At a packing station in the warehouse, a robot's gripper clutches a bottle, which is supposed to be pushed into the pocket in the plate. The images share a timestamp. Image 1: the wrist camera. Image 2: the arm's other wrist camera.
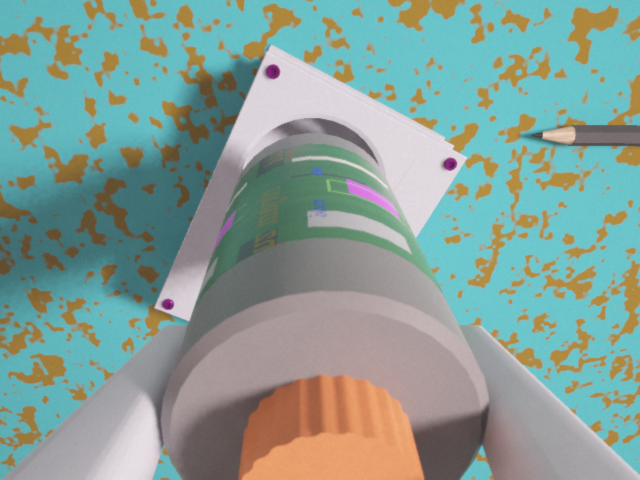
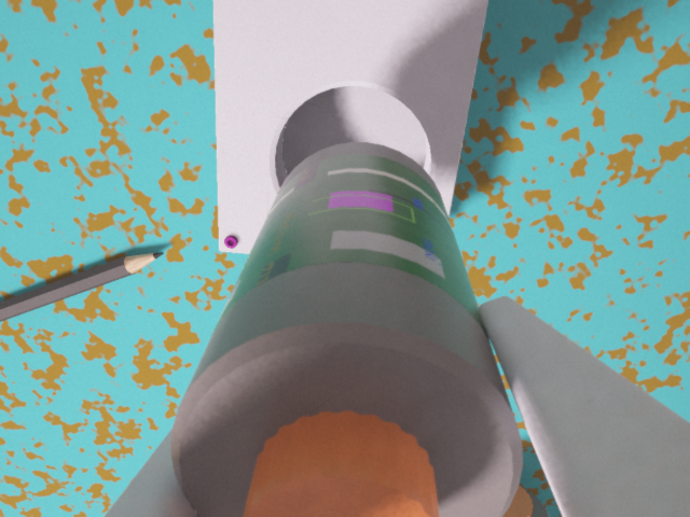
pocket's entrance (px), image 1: (311, 189)
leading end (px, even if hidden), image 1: (312, 211)
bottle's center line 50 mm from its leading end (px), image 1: (317, 281)
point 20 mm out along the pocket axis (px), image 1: (312, 205)
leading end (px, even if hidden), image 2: (358, 225)
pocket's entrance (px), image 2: (352, 167)
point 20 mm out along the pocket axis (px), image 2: (351, 183)
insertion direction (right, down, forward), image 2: [0.04, -0.45, 0.89]
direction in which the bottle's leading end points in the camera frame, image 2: [0.04, -0.44, 0.89]
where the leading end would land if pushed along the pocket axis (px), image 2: (360, 182)
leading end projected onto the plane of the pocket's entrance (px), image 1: (310, 173)

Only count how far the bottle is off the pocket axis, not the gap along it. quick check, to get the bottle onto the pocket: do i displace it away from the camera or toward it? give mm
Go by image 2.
toward the camera, 6 mm

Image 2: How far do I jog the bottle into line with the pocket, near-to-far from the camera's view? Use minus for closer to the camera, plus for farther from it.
-6 mm

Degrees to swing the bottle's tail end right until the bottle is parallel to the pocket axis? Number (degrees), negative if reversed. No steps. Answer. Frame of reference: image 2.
+0.3
